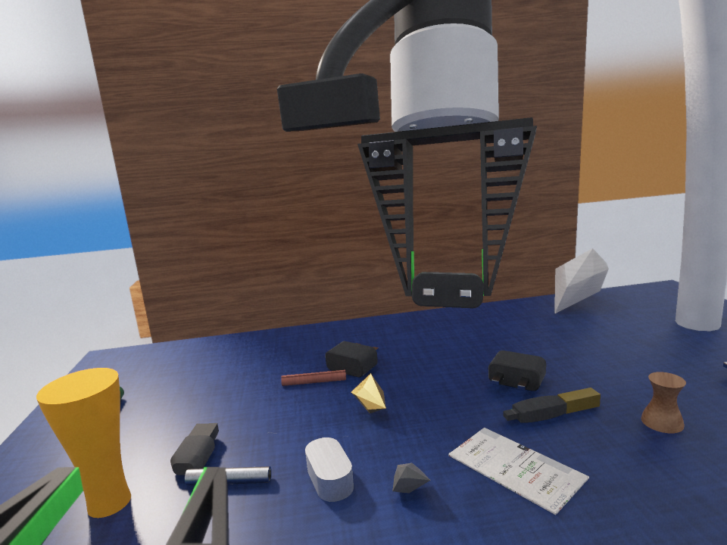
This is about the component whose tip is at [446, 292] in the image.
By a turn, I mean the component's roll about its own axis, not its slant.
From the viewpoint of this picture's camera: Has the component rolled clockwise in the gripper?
Yes
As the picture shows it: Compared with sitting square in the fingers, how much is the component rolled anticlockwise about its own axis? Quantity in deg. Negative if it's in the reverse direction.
-3
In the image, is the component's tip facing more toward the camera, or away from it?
Toward
